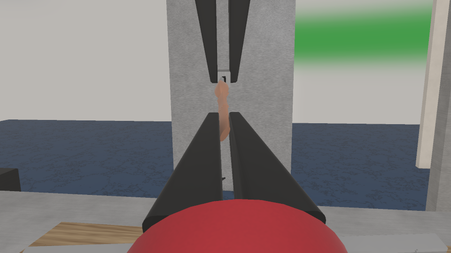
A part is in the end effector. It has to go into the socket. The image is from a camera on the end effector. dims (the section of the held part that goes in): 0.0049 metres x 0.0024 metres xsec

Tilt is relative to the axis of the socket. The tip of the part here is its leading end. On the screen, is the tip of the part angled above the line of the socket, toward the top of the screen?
Yes

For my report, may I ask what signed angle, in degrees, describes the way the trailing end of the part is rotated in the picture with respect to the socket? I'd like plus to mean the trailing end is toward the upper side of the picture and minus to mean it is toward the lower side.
-11.4°

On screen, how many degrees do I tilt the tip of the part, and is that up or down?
11.4°, down

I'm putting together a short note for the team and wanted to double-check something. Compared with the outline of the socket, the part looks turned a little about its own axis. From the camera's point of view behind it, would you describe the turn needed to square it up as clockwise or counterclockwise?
Counterclockwise

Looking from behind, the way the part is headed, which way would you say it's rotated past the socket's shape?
Clockwise.

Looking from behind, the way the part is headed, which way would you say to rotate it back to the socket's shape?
Counterclockwise.

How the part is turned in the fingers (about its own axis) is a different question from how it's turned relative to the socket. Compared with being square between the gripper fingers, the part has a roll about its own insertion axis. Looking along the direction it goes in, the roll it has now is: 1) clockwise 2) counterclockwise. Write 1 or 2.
1

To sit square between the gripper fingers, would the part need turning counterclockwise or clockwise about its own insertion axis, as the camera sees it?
Counterclockwise

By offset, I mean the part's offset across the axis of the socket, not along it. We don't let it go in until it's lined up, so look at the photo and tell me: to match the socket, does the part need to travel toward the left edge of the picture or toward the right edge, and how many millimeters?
Toward the right edge, 3 mm

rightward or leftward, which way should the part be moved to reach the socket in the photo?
rightward

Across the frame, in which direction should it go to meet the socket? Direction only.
right
